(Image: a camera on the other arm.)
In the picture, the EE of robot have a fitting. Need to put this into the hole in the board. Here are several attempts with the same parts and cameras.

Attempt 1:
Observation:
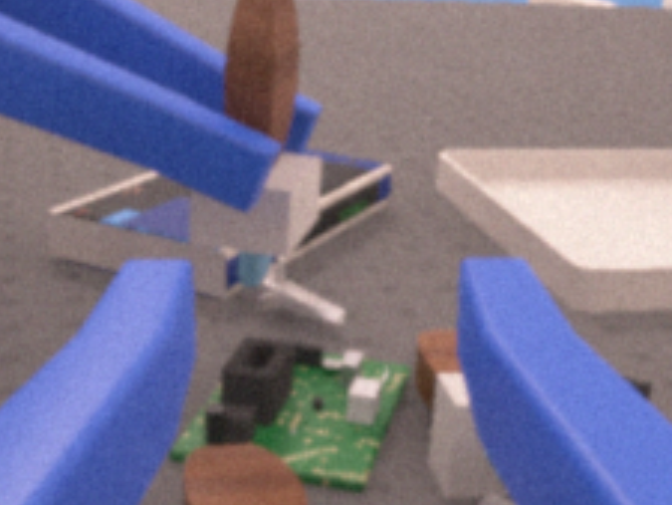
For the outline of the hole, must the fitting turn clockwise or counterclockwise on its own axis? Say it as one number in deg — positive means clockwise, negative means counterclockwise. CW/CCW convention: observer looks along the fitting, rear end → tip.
0
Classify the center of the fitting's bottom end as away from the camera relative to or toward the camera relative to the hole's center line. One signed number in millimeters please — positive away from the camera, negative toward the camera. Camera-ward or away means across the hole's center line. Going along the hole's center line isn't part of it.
-2.0
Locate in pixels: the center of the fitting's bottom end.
(254,278)
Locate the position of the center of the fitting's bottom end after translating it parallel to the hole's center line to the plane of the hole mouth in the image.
(250,359)
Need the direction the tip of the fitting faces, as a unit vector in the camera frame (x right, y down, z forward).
[-0.06, 0.94, 0.33]
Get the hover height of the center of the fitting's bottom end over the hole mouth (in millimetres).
20.6 mm

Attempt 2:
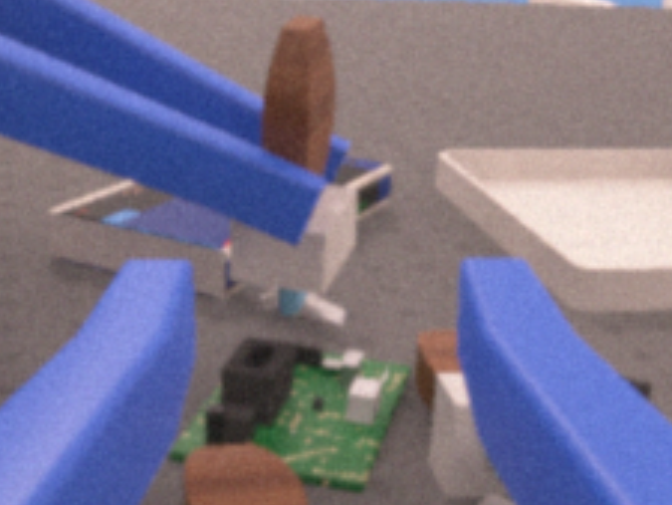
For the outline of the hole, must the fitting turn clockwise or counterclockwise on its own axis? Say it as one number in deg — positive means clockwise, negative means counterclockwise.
-3
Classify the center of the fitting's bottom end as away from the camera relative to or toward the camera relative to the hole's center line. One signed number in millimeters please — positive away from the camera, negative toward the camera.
8.4
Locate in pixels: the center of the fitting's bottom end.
(293,304)
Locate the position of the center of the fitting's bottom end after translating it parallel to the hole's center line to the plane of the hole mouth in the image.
(291,343)
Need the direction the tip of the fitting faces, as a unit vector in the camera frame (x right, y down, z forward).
[-0.04, 0.91, 0.42]
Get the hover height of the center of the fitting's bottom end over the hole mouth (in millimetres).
10.4 mm

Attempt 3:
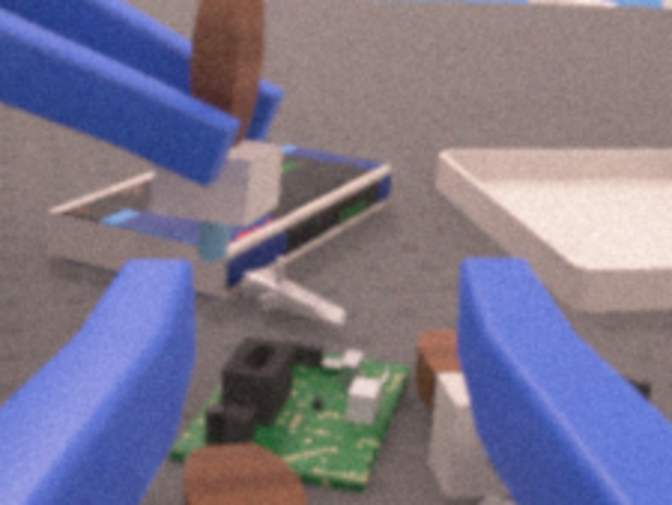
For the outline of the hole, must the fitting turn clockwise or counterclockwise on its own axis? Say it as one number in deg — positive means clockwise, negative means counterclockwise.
0
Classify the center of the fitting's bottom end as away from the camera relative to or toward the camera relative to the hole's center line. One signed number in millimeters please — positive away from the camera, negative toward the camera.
7.5
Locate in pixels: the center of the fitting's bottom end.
(213,257)
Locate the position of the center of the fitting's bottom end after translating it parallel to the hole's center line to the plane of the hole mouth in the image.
(210,342)
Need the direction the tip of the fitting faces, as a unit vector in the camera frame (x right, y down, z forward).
[-0.10, 0.97, 0.21]
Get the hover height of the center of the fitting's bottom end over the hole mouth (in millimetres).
22.1 mm

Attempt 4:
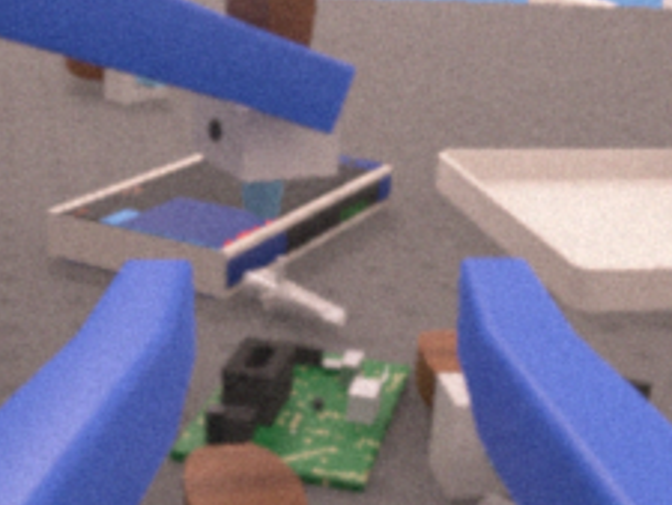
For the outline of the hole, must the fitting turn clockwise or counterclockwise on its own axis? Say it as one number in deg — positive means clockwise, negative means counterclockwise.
41
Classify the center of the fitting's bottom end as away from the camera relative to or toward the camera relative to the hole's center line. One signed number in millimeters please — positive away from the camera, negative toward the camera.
-6.3
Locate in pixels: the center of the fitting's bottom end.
(260,212)
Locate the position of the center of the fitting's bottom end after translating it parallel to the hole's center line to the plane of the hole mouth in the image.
(253,367)
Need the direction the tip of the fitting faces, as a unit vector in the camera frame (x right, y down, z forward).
[-0.06, 0.95, 0.31]
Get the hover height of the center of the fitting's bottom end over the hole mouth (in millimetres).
38.1 mm

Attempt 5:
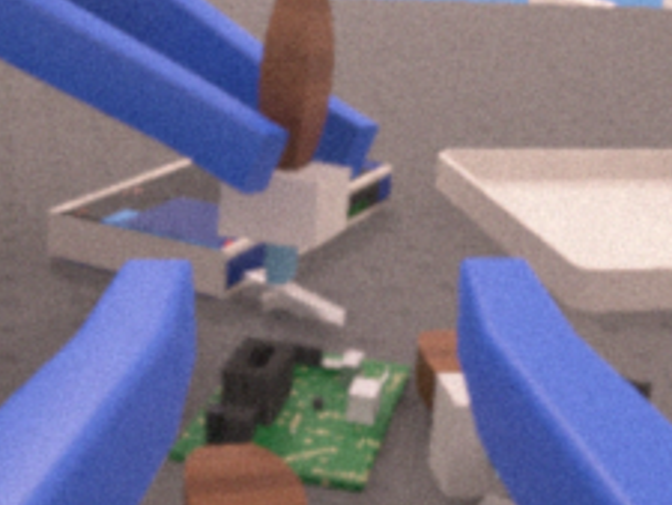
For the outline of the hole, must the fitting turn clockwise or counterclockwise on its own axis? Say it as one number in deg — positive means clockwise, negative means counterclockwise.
-3
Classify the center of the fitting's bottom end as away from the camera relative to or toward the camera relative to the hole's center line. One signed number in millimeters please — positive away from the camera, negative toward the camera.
1.1
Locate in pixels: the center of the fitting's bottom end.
(279,280)
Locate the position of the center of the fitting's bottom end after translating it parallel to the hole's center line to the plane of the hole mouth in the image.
(275,355)
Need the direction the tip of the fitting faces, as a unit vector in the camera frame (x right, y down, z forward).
[-0.09, 0.98, 0.20]
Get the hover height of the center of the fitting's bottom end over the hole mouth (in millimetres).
19.3 mm

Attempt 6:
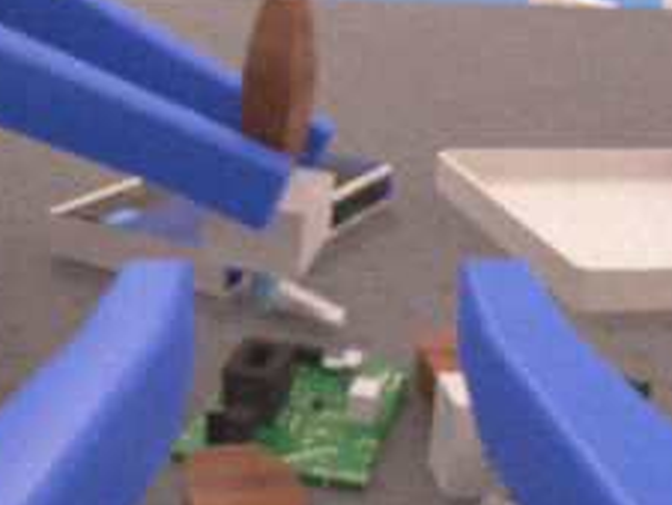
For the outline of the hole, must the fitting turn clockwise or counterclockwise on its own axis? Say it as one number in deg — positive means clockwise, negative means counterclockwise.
0
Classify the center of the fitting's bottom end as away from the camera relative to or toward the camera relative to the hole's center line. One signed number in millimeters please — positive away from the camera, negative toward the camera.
-4.0
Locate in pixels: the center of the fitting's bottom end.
(264,293)
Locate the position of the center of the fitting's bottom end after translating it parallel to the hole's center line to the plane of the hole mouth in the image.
(260,363)
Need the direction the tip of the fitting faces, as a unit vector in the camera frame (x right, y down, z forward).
[-0.09, 0.92, 0.37]
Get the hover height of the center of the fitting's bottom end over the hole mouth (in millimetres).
17.7 mm

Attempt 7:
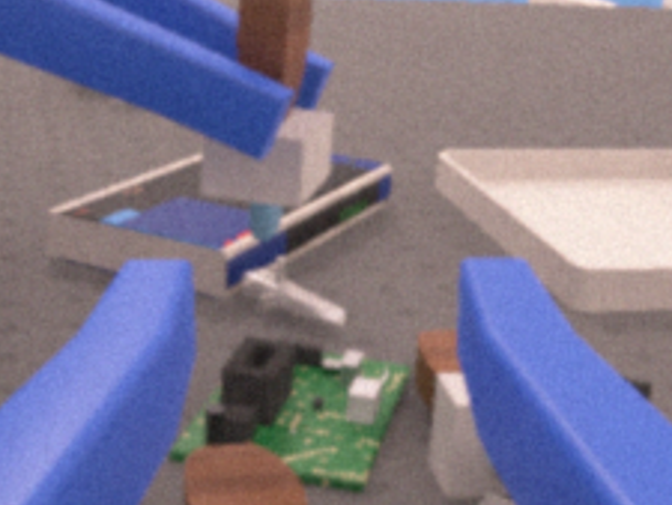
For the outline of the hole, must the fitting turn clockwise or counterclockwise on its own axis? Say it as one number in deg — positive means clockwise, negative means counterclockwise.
0
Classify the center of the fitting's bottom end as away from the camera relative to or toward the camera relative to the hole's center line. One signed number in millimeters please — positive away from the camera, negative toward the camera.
0.0
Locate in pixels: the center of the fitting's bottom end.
(265,233)
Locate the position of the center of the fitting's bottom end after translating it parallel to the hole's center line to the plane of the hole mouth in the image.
(259,356)
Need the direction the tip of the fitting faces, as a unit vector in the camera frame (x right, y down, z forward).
[-0.06, 0.95, 0.31]
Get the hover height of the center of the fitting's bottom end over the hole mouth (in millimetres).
31.1 mm
